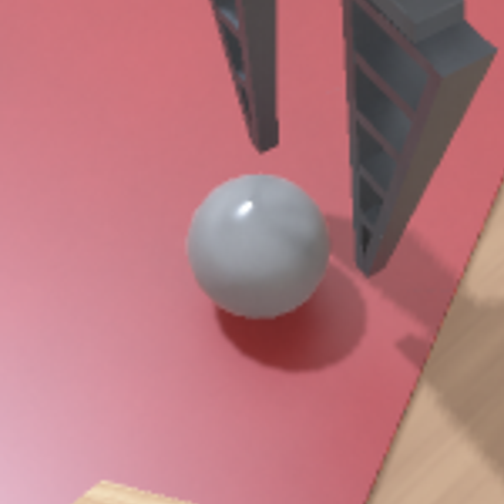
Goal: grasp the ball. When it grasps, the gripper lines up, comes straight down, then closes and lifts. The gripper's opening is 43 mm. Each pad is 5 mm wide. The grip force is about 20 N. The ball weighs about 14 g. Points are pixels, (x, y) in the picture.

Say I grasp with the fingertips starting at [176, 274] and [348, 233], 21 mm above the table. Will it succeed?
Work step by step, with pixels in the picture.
Way in: clear.
The fingers overlap it by 14 mm from their tips.
Width at the pads: 33 mm
Once gripped, the pads press on it about 15° from head-on.
Weight: about 14 g
Center of mass: [258, 246], 6 mm horizontally from the middle of where it's gripped
The pads can hold that.
Answer: Yes
